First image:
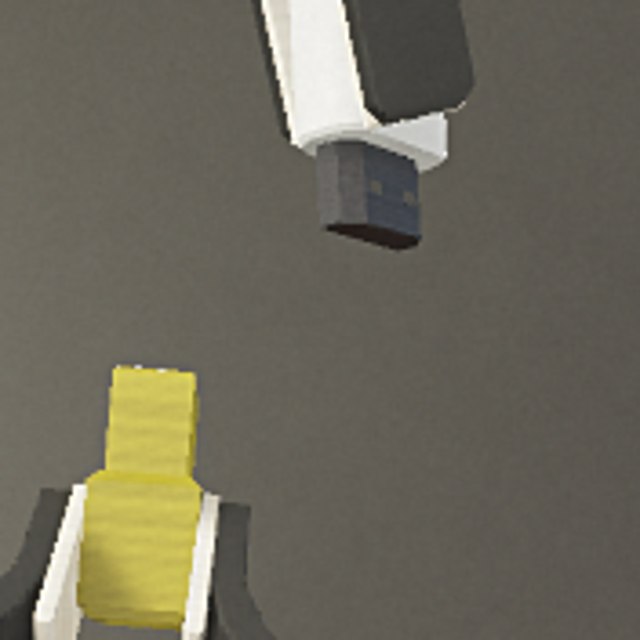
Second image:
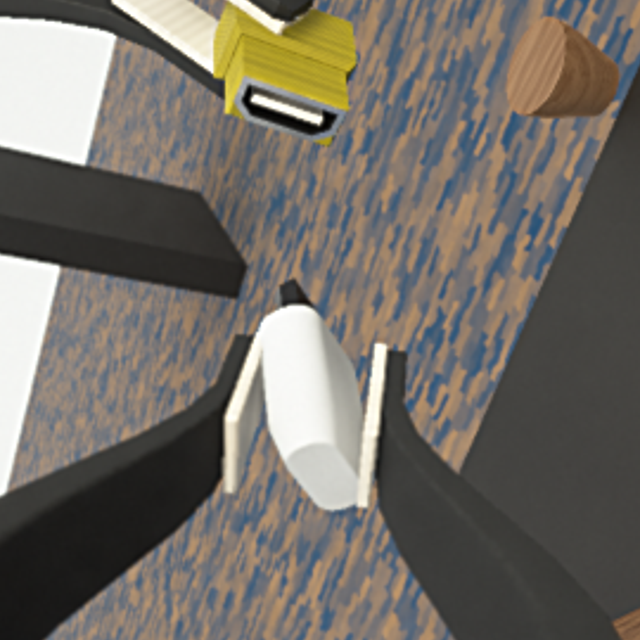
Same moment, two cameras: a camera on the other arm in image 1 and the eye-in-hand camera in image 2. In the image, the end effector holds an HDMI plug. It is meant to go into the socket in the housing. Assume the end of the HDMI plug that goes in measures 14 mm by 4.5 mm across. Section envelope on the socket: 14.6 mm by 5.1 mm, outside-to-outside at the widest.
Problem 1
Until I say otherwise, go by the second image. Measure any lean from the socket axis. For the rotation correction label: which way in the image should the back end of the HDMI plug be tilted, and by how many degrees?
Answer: Left, 3°
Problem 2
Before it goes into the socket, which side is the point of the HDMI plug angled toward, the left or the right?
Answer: It's angled toward the left.
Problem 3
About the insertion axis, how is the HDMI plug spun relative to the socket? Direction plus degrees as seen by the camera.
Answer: CW 41°
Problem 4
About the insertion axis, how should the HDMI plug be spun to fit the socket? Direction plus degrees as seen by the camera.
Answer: CCW 41°
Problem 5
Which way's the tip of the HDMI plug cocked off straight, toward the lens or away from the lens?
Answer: Away
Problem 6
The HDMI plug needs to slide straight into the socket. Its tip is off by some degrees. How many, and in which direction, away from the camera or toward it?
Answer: 6 degrees, away from the camera.
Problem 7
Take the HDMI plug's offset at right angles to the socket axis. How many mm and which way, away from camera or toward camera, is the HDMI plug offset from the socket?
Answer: 23.6 mm away from the camera.
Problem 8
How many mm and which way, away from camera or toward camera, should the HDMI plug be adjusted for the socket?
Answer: 23.6 mm toward the camera.
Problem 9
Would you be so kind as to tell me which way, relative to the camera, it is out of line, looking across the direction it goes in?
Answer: Away from the camera
